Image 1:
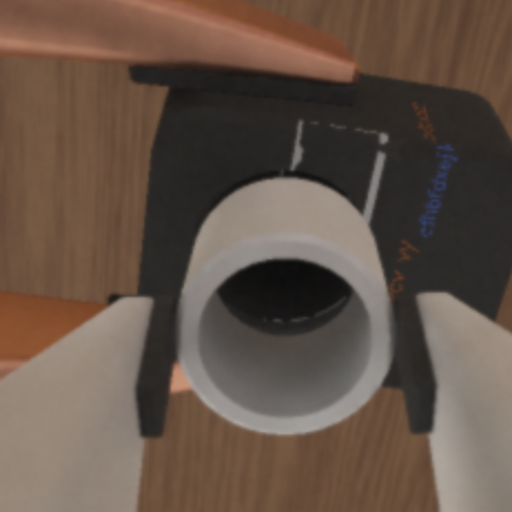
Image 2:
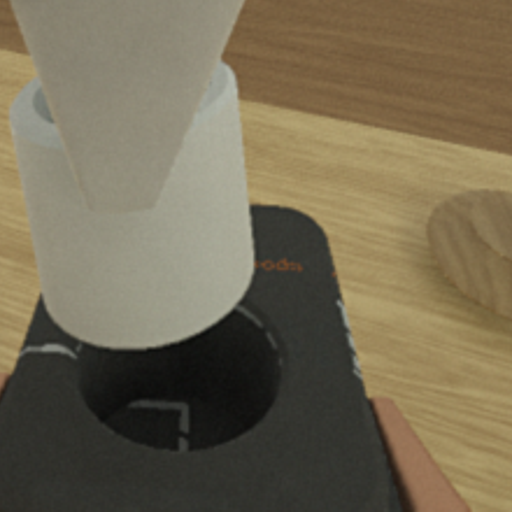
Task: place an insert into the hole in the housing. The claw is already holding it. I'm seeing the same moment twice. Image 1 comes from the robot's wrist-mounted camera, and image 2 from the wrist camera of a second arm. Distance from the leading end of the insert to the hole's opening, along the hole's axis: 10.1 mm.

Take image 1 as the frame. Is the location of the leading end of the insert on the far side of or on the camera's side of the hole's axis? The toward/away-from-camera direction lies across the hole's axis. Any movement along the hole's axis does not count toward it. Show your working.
Image 1: leading end at (285, 269), hole at (284, 252)
Image 2: leading end at (148, 264), hole at (178, 352)
Let g be the gap along the axis, d the offset away from image 1's camera, and s the offset to the right in image 1
s ≈ 0.1 mm
In image 1 it looks 1.8 mm out along the axis: 0.47 g + 0.88 d = 1.8
In image 2 it looks 7.2 mm out along the axis: 0.74 g + 0.11 d + 0.66 s = 7.2
Solving: g = 10.1 mm, d = -3.4 mm
Final answer: camera's side
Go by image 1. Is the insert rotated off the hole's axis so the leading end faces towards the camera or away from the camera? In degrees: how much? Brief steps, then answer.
If it were straight, the insert would be seen about 29° from end-on
It's seen about 20° from end-on
Its back end leans 29 - 20 = 9° towards the camera, so its leading end points away from the camera
Final answer: 9° away
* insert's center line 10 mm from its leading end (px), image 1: (285, 303)
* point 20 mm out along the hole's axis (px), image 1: (285, 343)
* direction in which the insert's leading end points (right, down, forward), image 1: [0.00, -0.41, 0.91]
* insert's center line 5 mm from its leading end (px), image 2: (142, 220)
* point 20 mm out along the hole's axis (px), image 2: (186, 172)
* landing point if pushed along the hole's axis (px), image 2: (145, 353)
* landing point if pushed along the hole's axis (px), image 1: (284, 227)
